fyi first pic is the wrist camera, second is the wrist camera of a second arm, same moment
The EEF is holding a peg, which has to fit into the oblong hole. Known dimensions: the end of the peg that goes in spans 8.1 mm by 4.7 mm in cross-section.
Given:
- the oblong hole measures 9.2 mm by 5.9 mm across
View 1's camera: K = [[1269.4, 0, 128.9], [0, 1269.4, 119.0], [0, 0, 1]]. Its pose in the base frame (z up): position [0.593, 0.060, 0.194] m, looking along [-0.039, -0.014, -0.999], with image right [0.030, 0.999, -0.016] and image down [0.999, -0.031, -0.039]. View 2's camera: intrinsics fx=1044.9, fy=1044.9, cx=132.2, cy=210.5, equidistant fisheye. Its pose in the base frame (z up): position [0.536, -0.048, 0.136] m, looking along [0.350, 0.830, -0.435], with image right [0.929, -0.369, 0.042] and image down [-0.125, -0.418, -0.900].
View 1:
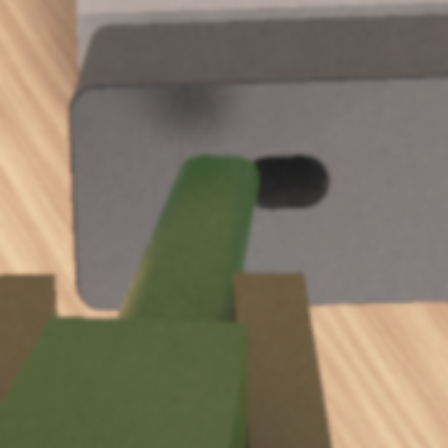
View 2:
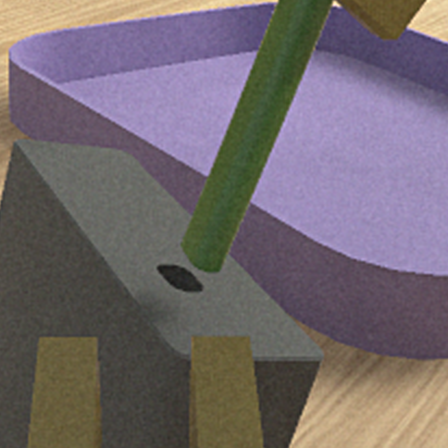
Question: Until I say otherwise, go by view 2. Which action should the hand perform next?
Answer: Tilt the peg's rear end 5° left and 6° farther from the camera, pivoting on its tip. Shift the peg 2 mm left and 8 mm farther from the camera. Then guide it straight in.

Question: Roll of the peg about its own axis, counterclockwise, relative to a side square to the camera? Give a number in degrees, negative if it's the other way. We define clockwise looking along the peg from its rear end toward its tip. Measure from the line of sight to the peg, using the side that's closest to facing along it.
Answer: 34
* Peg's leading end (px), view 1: (218, 178)
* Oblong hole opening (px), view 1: (286, 182)
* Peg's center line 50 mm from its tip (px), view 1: (157, 383)
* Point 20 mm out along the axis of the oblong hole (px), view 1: (311, 233)
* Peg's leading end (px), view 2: (200, 256)
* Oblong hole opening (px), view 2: (180, 277)
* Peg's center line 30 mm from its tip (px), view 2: (280, 63)
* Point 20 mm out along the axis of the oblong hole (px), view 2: (216, 153)
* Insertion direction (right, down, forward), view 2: [-0.25, 0.91, 0.35]
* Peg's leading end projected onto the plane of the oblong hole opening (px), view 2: (186, 301)
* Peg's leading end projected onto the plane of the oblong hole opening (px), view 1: (214, 162)
